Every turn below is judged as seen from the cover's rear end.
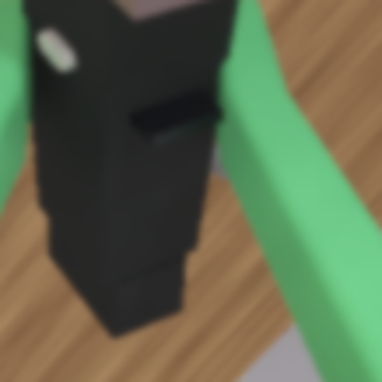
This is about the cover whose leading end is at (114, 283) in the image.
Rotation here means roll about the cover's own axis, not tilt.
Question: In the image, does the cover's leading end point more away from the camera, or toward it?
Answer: Away
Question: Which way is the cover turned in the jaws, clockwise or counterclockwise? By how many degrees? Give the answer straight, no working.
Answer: Counterclockwise, 30°
